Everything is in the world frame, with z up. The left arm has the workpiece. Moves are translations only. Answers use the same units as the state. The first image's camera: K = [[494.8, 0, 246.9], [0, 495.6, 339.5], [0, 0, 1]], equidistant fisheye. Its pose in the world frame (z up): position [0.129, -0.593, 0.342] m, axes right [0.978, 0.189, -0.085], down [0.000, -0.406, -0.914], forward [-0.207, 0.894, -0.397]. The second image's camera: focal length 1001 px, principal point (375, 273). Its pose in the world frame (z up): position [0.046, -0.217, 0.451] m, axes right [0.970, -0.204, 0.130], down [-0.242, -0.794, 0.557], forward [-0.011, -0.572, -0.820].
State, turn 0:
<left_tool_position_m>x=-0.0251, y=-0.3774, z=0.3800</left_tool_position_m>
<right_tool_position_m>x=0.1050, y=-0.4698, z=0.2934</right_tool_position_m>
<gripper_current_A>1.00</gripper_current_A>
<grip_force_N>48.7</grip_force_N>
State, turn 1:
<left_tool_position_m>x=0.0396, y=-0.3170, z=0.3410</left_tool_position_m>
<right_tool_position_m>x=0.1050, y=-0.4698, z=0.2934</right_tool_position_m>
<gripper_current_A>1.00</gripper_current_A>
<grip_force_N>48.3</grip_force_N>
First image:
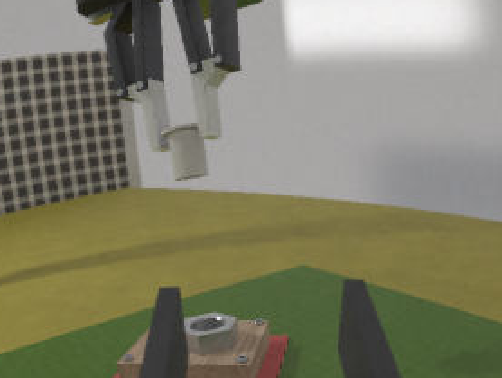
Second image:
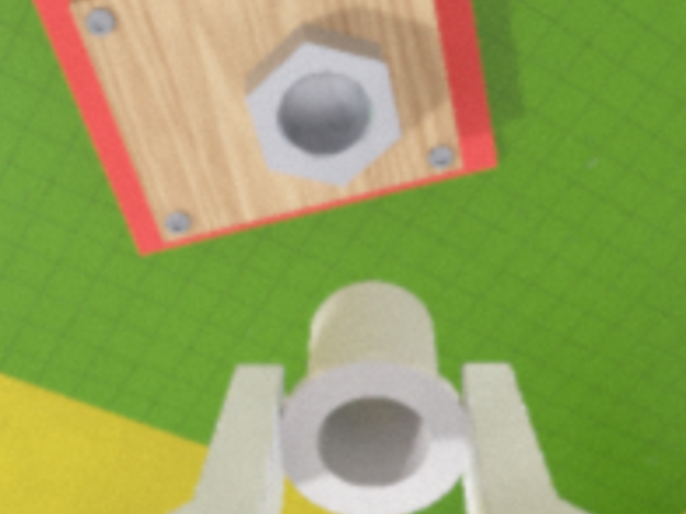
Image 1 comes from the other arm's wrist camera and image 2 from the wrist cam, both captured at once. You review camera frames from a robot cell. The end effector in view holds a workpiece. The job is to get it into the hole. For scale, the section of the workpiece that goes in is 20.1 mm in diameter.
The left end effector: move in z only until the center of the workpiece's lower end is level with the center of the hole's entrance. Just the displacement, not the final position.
x=0.0000, y=0.0000, z=-0.0893
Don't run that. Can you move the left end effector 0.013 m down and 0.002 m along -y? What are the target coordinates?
x=0.0396, y=-0.3190, z=0.3280
